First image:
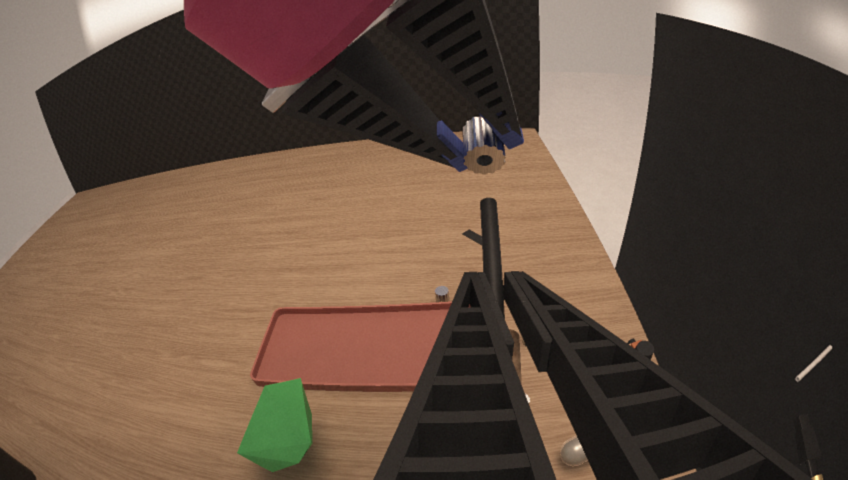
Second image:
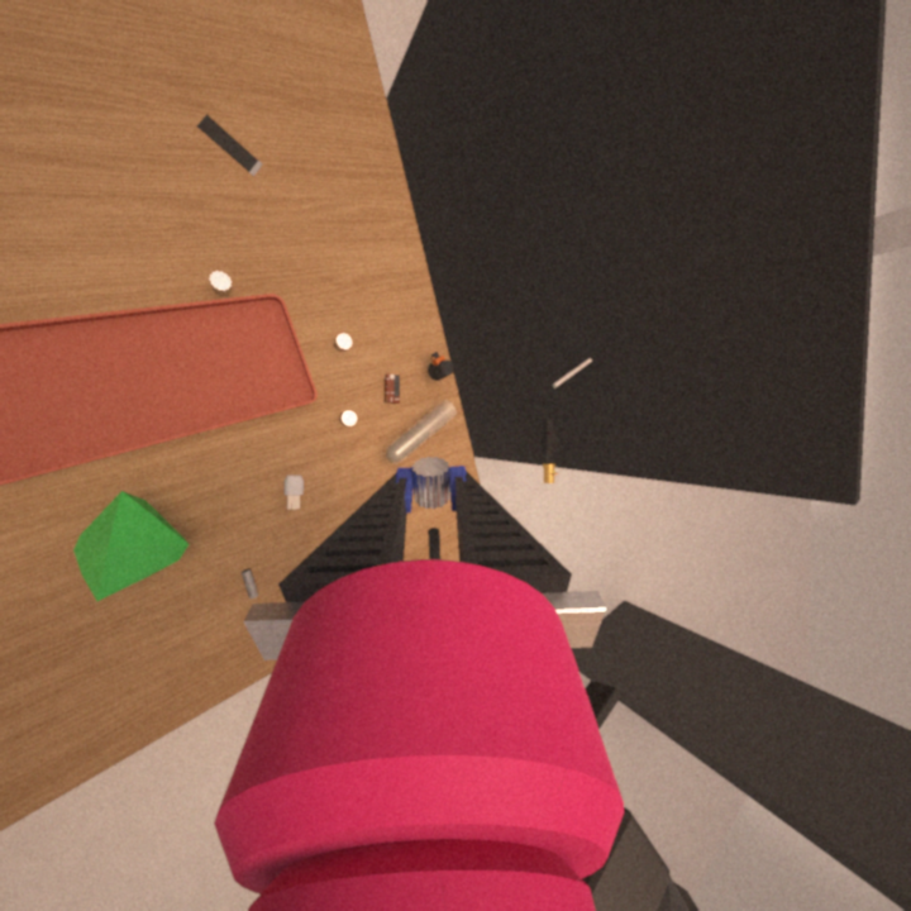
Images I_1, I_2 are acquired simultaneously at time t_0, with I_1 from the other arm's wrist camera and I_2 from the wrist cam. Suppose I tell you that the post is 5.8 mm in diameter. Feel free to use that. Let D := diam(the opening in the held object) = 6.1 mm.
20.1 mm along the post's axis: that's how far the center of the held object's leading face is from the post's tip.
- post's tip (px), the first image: [488, 202]
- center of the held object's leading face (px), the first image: [484, 160]
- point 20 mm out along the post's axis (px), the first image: [484, 160]
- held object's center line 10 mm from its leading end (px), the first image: [483, 142]
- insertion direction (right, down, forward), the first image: [-0.04, 0.85, -0.53]
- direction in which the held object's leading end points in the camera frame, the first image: [-0.04, 0.85, -0.53]
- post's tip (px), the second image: [433, 531]
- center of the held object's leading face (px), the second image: [432, 497]
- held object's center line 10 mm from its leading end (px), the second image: [431, 479]
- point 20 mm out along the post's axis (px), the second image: [432, 498]
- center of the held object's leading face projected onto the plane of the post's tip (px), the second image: [433, 531]
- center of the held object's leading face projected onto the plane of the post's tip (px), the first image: [488, 202]
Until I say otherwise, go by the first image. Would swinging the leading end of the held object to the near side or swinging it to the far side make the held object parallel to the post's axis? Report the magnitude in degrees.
0.0°
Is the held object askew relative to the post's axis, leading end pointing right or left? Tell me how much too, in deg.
0.2° left
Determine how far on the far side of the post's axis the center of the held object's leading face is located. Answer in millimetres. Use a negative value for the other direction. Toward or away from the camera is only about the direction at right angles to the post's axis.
0.1
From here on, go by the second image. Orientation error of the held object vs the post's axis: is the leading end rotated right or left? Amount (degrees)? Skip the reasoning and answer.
0.2° left
